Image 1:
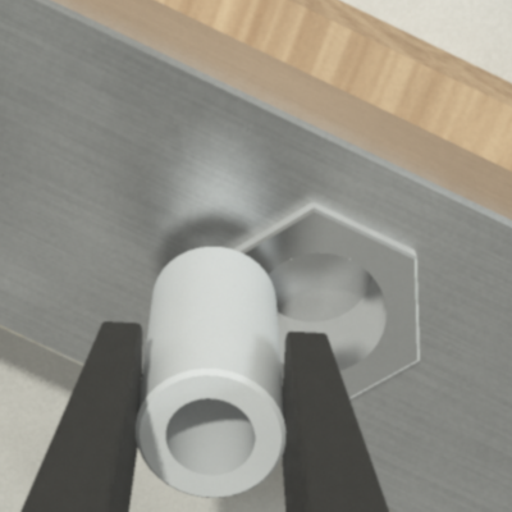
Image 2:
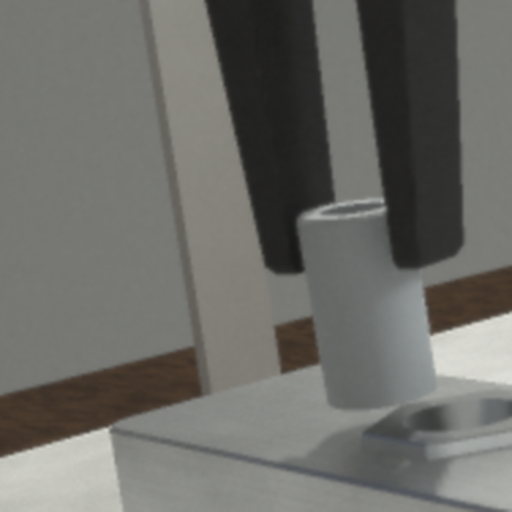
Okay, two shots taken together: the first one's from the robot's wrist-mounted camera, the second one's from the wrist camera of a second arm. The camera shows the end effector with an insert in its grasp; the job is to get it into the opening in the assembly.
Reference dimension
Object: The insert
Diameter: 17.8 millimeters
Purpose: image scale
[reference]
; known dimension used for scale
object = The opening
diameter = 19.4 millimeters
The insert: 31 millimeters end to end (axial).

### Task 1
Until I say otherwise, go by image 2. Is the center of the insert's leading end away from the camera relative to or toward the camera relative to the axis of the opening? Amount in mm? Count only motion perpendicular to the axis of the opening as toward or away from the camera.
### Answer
Away, 9.7 mm

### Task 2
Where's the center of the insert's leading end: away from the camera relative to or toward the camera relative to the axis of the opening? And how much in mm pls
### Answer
Away, 9.7 mm

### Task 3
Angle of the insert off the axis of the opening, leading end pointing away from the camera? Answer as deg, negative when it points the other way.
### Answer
2

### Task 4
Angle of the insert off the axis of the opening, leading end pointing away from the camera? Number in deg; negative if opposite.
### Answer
2

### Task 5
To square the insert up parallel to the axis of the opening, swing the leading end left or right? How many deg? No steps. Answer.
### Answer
Left, 1°

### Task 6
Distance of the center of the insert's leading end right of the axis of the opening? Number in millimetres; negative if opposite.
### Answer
-12.2

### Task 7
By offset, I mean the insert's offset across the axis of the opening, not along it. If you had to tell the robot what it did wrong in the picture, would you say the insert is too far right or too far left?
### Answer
I'd say it's too far left.
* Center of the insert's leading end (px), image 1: (214, 302)
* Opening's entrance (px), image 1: (319, 314)
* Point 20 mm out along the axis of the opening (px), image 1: (330, 388)
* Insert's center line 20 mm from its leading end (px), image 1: (211, 383)
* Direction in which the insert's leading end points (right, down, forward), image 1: [0.08, -0.28, 0.96]
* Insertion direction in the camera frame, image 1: [0.08, -0.24, 0.97]
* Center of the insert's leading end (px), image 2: (382, 393)
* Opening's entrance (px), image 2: (463, 414)
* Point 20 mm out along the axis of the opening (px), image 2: (447, 293)
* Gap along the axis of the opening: 3.1 mm
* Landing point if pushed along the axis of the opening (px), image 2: (385, 411)
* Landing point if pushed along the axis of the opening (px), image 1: (214, 292)

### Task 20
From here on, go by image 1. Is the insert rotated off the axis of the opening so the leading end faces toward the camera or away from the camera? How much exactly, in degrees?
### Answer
Toward, 3°

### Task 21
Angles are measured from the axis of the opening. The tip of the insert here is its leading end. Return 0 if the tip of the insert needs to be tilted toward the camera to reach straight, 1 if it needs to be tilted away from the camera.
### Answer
1
